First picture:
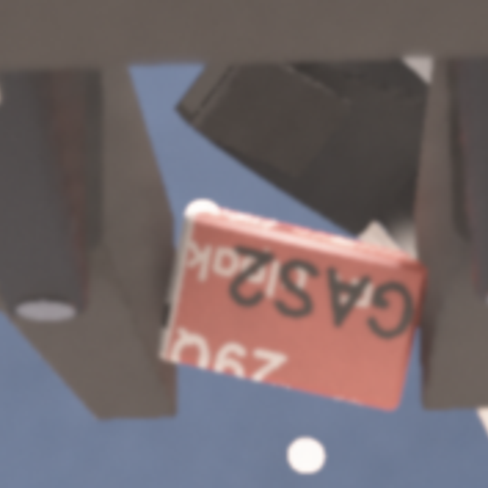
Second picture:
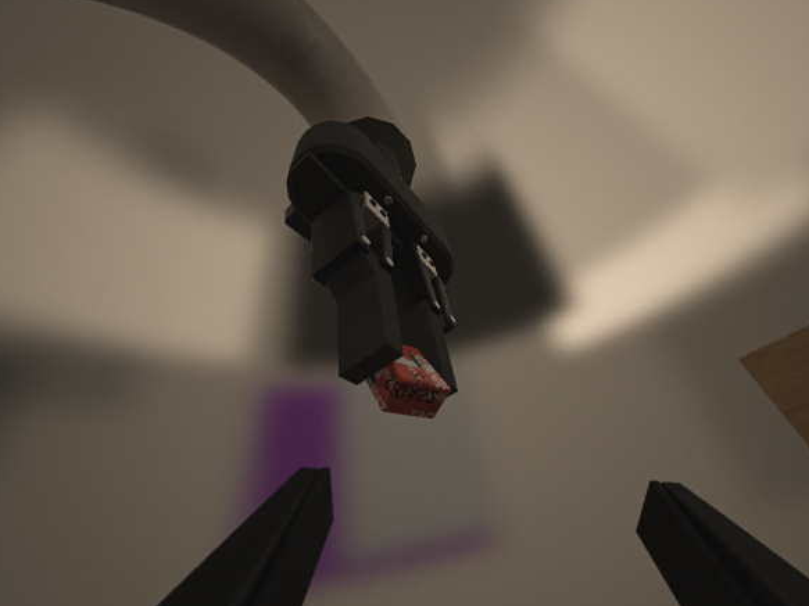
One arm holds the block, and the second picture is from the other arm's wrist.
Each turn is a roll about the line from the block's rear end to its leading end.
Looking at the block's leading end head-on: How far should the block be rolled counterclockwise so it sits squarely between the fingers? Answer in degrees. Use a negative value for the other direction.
-15
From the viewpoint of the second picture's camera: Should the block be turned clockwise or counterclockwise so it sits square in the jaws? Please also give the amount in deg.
clockwise, 15°
